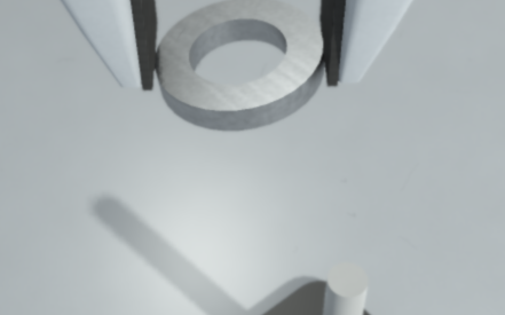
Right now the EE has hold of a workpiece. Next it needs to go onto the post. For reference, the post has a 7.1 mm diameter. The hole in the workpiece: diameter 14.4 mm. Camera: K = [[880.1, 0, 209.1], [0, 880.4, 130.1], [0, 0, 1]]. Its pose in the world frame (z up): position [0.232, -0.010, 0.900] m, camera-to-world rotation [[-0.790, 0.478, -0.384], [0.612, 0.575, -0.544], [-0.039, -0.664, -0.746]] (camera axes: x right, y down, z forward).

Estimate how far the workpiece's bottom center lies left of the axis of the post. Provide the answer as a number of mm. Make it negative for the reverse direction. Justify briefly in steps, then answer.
Bottom at (241, 72), post at (347, 279)
Gap along the axis ≈ 40.0 mm
Pushed straight on, it lands at (244, 228)
Its miss has a component of 106.3 px left
Scale that way ≈ 5.64 px/mm
Offset = 106.3 / 5.64 = 18.8 mm
Answer: 18.8
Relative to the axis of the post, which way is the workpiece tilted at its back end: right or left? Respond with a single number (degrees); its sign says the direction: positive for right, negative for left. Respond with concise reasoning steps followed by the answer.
Bottom at (241, 72)
10 mm back along its center line: (232, 20)
If it were straight, that would be at (240, 21)
The difference has a component of 8.8 px left
At about 7.09 px/mm, that's 8.8 / 7.09 = 1.2 mm
Its back end leans asin(1.2 / 10) = 7° that way, so its bottom points right
Answer: -7
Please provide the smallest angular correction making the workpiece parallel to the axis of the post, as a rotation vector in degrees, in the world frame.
[-6, -4, 0]
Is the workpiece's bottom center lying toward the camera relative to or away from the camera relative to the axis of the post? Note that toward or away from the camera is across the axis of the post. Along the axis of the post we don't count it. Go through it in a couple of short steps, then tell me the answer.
Bottom at (241, 72), post at (347, 279)
Gap along the axis ≈ 40.0 mm
Pushed straight on, it lands at (244, 228)
Its miss has a component of 43.4 px away from the camera
Scale that way ≈ 4.7 px/mm
Offset = 43.4 / 4.7 = 9.2 mm
Answer: Away
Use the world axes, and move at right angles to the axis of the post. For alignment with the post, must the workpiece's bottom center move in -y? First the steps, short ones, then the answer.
Move right ≈ 18.8 mm, along [-0.72, 0.70, 0.00]
Move away from the camera ≈ -9.2 mm, along [-0.70, -0.72, 0.00]
y: 18.8 × 0.7 + -9.2 × -0.72 = 19.8 mm
Answer: No
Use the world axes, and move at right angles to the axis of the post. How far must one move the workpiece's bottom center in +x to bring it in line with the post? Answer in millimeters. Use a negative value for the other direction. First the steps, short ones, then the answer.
Move right ≈ 18.8 mm, along [-0.72, 0.70, 0.00]
Move away from the camera ≈ -9.2 mm, along [-0.70, -0.72, 0.00]
x: 18.8 × -0.72 + -9.2 × -0.7 = -7.1 mm
Answer: -7.1
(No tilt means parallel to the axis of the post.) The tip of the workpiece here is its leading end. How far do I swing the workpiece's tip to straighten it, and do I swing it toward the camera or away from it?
2°, away from the camera
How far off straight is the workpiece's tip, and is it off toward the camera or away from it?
2°, toward the camera
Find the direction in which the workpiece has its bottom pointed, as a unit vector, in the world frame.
[-0.07, 0.11, -0.99]
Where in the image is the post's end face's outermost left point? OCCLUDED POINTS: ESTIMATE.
(327, 278)
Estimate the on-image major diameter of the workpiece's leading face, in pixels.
166 px
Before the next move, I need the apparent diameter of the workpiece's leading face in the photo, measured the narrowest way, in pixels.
110 px
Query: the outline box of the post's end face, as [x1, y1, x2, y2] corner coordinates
[327, 262, 368, 297]
